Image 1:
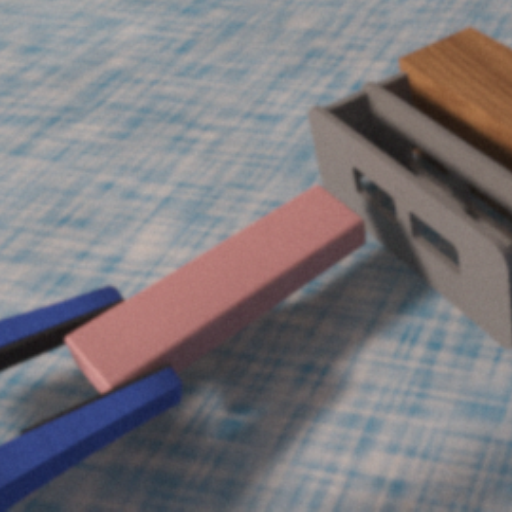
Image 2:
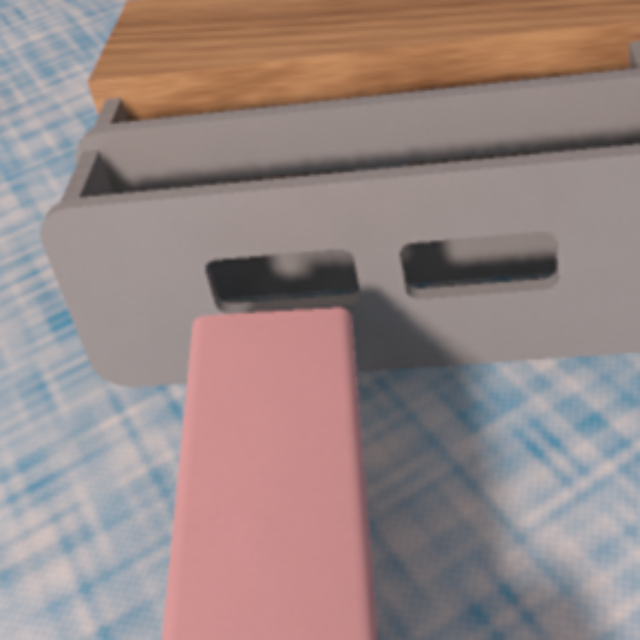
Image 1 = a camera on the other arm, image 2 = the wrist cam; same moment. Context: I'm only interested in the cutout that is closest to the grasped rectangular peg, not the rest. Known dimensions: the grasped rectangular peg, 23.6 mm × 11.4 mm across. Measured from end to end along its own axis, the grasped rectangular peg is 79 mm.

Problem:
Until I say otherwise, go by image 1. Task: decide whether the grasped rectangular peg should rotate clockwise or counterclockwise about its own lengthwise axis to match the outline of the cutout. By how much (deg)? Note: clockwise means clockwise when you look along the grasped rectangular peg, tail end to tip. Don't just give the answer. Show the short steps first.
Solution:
Across its tip, its midline runs from x=319, y=195 to x=365, y=231
Matched to the cutout, that would run from x=319, y=198 to x=365, y=228
So it's rolled about 7° clockwise
Final answer: Counterclockwise, 7°

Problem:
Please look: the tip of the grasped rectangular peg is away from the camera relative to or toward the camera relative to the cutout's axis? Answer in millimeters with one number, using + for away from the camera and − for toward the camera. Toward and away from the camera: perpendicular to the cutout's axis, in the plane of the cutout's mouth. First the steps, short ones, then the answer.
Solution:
Image 1: tip at x=342, y=213, cutout at x=374, y=195
Image 2: tip at x=274, y=336, cutout at x=283, y=282
Let g be the gap along the axis, d the offset away from image 1's camera, and s the offset downward in image 1
s ≈ -0.1 mm
In image 1 it looks 11.2 mm out along the axis: 0.93 g + 0.37 d = 11.2
In image 2 it looks -0.2 mm across the axis (right is positive): -0.52 d + 0.85 s = -0.2
Solving: g = 12.0 mm, d = 0.2 mm
Final answer: 0.2

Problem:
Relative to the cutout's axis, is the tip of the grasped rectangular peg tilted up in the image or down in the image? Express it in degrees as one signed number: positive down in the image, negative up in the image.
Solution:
-4

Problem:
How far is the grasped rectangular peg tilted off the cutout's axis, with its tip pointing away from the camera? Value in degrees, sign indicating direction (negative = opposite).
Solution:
4
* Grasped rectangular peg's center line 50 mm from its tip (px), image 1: x=195, y=308
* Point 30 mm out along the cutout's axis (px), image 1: x=290, y=241
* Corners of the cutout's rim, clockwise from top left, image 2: x=201, y=260, x=352, y=247, x=363, y=303, x=218, y=315
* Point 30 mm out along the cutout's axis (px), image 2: x=261, y=432
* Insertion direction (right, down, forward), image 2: [0.06, -0.55, 0.84]
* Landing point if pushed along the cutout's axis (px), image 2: x=282, y=282
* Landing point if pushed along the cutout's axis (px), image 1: x=374, y=195
